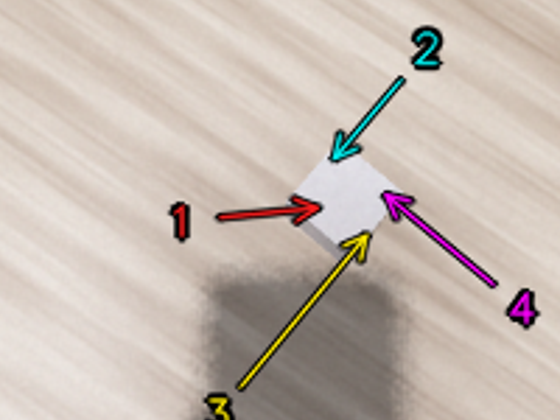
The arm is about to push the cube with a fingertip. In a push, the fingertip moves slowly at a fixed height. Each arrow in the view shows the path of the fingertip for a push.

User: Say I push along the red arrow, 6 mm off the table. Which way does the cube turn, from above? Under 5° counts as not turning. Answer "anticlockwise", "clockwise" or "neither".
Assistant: neither
